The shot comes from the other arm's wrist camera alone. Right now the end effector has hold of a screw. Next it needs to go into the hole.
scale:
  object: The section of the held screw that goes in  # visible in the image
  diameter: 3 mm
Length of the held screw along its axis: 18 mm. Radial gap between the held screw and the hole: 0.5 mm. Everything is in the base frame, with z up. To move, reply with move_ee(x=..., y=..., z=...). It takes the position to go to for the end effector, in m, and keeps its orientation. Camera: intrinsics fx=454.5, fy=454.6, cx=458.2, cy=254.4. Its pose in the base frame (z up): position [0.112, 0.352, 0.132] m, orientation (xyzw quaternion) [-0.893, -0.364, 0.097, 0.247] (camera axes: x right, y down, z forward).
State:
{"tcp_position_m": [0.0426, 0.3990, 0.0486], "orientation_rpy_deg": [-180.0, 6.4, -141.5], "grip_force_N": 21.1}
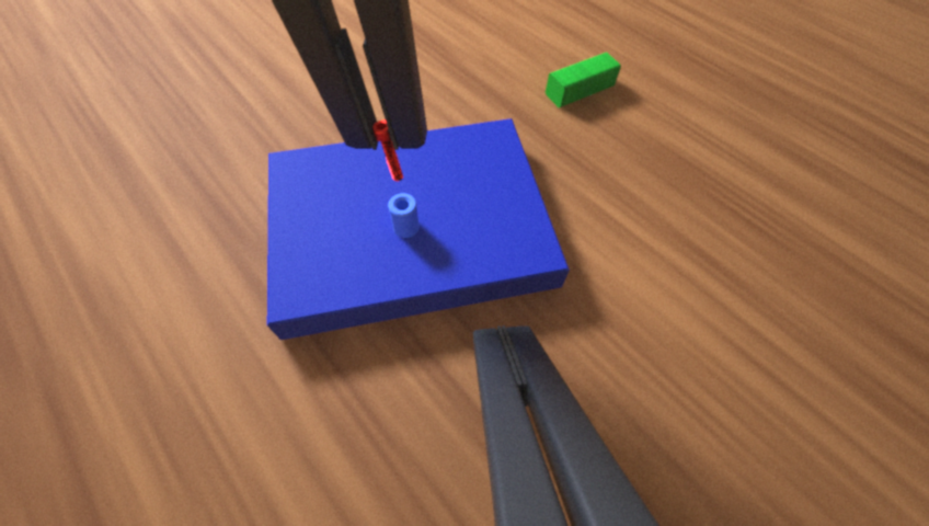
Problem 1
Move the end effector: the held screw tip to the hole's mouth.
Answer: move_ee(x=0.0427, y=0.3988, z=0.0373)
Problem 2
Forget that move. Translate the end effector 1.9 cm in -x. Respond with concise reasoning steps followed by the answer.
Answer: Now at [0.0426, 0.3990, 0.0486]
Move by [-0.0190, 0.0000, 0.0000]
x: 0.0426 - 0.0190 = 0.0236
y: 0.3990 + 0.0000 = 0.3990
z: 0.0486 + 0.0000 = 0.0486
Answer: move_ee(x=0.0236, y=0.3990, z=0.0486)
